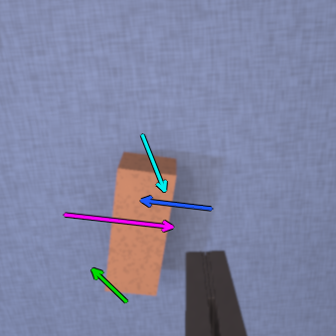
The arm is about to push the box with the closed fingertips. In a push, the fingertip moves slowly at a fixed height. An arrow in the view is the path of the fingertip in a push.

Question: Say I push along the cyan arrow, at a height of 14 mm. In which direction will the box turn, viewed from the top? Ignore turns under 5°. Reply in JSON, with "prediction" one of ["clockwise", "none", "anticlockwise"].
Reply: {"prediction": "clockwise"}
